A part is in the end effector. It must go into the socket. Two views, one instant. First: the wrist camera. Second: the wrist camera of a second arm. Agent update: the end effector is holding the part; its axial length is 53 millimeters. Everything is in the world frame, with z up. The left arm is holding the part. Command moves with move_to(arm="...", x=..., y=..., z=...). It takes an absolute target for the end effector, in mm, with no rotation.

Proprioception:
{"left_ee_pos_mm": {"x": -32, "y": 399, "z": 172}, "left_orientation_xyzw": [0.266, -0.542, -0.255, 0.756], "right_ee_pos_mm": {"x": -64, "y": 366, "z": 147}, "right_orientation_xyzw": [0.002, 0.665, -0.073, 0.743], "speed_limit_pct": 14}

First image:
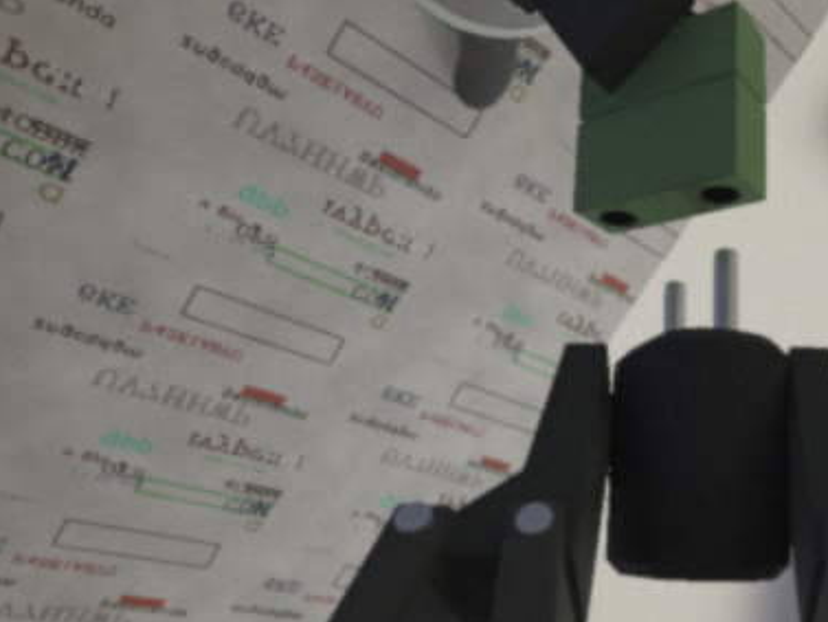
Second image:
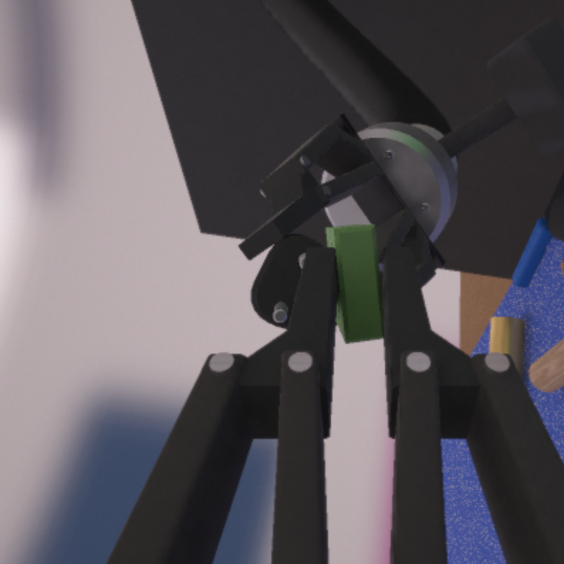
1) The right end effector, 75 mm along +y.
move_to(arm="right", x=-64, y=441, z=147)

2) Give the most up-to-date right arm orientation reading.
[0.002, 0.665, -0.073, 0.743]
